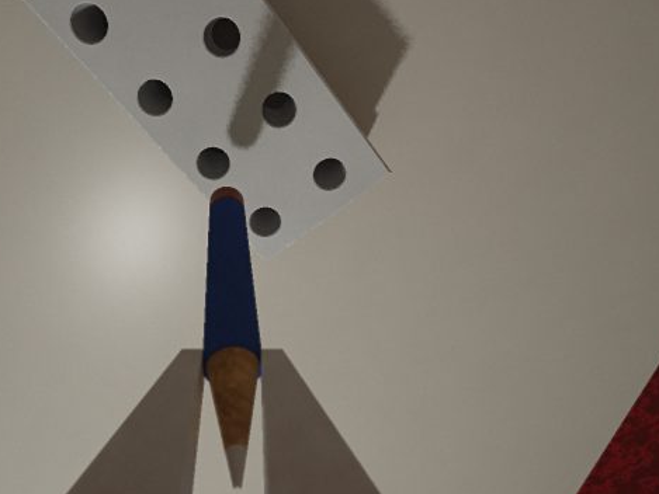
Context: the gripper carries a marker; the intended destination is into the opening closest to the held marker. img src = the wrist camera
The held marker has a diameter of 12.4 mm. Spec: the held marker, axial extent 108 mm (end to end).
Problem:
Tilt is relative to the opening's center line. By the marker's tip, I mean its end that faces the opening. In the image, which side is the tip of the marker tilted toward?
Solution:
Left

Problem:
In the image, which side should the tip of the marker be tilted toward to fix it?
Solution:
Right

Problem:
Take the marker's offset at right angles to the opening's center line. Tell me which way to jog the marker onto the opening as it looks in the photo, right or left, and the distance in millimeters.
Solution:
Left, 7.7 millimeters

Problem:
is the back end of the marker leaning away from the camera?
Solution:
yes

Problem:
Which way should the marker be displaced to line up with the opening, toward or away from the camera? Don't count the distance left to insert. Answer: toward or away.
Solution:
toward
